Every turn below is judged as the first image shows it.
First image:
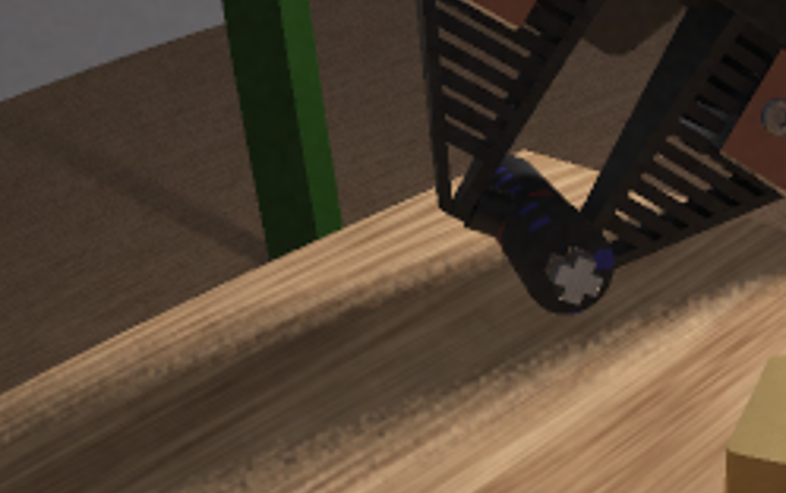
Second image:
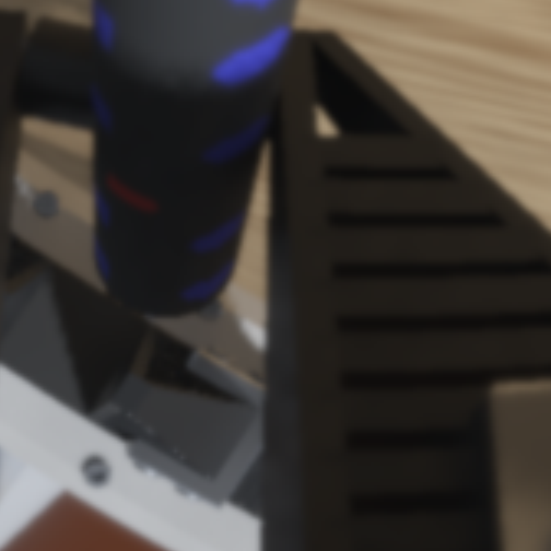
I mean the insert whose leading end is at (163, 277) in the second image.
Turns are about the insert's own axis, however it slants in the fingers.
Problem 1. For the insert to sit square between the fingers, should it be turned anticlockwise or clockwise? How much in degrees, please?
Clockwise, 9°
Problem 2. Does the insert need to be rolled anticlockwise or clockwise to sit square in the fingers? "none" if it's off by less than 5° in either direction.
Clockwise
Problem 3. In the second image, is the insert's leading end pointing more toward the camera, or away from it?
Away
